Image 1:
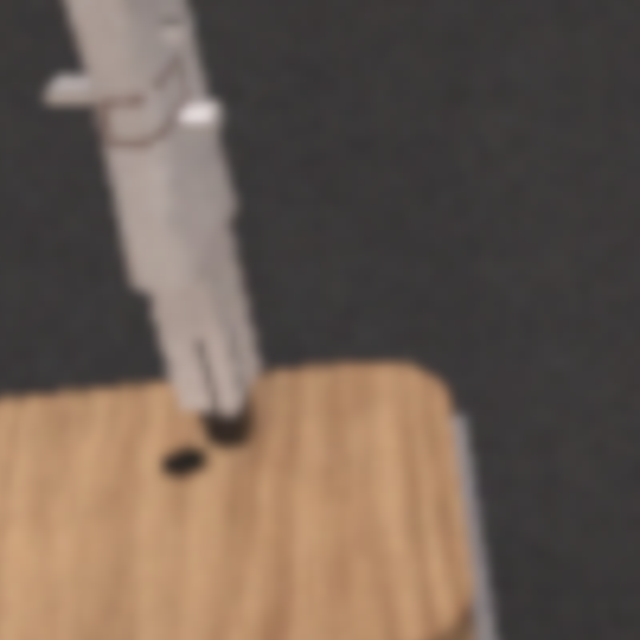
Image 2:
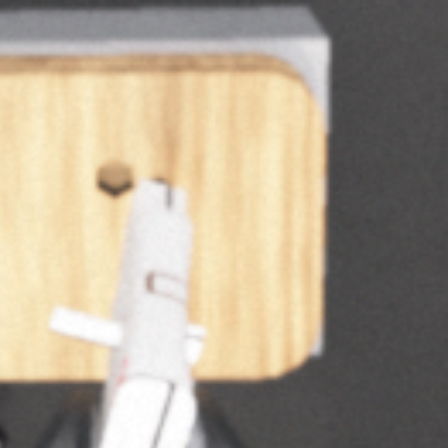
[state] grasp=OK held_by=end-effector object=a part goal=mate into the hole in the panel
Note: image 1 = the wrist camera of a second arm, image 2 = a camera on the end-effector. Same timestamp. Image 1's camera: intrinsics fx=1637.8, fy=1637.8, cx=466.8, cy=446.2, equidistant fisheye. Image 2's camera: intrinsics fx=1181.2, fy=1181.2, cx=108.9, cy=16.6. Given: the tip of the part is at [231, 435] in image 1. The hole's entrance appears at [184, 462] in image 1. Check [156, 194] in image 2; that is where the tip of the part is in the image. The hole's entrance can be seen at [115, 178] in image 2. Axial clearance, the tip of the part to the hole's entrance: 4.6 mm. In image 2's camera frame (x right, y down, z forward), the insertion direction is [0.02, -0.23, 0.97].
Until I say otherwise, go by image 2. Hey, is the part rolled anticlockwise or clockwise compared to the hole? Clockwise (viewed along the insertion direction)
Clockwise
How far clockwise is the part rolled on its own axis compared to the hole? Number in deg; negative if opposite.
16
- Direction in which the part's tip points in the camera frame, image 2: [0.07, -0.23, 0.97]
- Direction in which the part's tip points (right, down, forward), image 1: [0.10, 0.77, 0.63]
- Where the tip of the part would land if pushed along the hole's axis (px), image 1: [236, 462]
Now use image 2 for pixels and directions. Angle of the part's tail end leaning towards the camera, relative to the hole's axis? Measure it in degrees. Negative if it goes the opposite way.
0
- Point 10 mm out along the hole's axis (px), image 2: [114, 201]
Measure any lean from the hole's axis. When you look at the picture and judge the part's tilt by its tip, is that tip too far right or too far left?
The tip is too far right.
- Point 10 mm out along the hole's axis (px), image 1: [172, 401]
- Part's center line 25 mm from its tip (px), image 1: [192, 273]
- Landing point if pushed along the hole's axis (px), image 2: [155, 184]
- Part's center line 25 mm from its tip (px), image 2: [151, 259]
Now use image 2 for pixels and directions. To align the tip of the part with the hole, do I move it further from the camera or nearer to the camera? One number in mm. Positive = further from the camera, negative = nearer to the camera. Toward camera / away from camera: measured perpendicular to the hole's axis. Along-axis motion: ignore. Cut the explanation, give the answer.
-1
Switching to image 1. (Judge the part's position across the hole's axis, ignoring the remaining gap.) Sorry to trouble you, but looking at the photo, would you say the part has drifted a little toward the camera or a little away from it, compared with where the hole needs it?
toward
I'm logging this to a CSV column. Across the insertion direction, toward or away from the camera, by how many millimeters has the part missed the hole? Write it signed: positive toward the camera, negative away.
2
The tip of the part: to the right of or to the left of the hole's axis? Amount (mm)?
7 mm right
